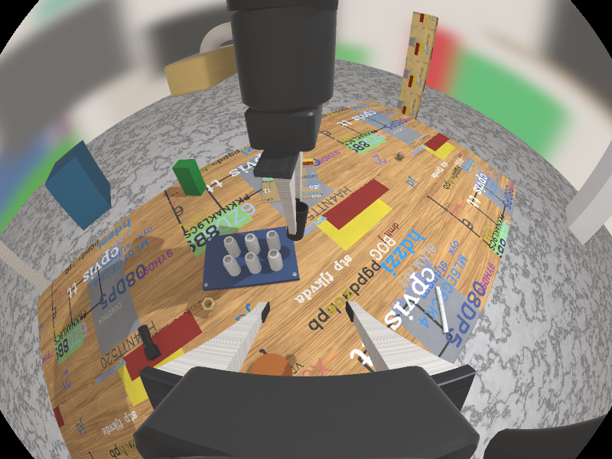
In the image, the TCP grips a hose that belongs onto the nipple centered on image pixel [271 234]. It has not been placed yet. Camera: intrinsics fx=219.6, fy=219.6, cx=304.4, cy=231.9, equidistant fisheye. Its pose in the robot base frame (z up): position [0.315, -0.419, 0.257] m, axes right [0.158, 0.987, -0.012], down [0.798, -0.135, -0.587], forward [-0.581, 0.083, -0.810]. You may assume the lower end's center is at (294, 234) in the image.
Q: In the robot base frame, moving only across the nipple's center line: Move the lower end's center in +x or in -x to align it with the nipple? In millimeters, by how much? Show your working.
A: Move right ≈ -27.8 mm, along [-0.03, 1.00, 0.00]
Move away from the camera ≈ 9.4 mm, along [-1.00, -0.03, 0.00]
x: -27.8 × -0.03 + 9.4 × -1.0 = -8.6 mm
Final answer: -x, 8.6 mm
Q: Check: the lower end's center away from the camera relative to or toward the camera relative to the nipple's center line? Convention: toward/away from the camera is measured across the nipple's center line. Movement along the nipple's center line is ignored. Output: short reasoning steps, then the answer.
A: Lower end at (294, 234), nipple at (271, 234)
Gap along the axis ≈ 4.8 mm
Pushed straight on, it lands at (295, 237)
Its miss has a component of 6.3 px toward the camera
Scale that way ≈ 0.66 px/mm
Offset = 6.3 / 0.66 = 9.5 mm
Final answer: Toward
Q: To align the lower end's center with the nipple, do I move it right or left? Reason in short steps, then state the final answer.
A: Lower end at (294, 234), nipple at (271, 234)
Gap along the axis ≈ 4.8 mm
Pushed straight on, it lands at (295, 237)
Its miss has a component of 22.6 px right
Scale that way ≈ 0.81 px/mm
Offset = 22.6 / 0.81 = 27.9 mm
Final answer: Left
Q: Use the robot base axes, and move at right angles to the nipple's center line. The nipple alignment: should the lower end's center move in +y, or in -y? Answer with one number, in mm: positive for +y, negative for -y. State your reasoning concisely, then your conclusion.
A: Move right ≈ -27.8 mm, along [-0.03, 1.00, 0.00]
Move away from the camera ≈ 9.4 mm, along [-1.00, -0.03, 0.00]
y: -27.8 × 1.0 + 9.4 × -0.03 = -28.1 mm
Final answer: -28.1
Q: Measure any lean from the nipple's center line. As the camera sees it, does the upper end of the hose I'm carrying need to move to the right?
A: No
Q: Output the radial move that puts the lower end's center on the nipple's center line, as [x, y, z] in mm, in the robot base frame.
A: [-8.6, -28.0, 0.0]
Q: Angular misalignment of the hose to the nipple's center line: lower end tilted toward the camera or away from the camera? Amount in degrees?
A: Toward, 8°
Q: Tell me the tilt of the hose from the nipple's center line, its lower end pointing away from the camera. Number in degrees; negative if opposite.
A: -8
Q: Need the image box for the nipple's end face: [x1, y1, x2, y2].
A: [266, 230, 276, 238]
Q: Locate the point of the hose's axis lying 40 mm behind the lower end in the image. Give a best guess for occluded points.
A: (298, 208)
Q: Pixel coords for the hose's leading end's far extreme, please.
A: (293, 228)
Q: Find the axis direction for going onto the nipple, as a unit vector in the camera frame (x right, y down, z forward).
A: [0.01, 0.59, 0.81]
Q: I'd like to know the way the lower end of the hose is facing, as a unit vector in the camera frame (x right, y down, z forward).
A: [-0.14, 0.71, 0.69]
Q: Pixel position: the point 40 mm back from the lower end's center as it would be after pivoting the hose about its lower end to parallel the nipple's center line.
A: (293, 212)
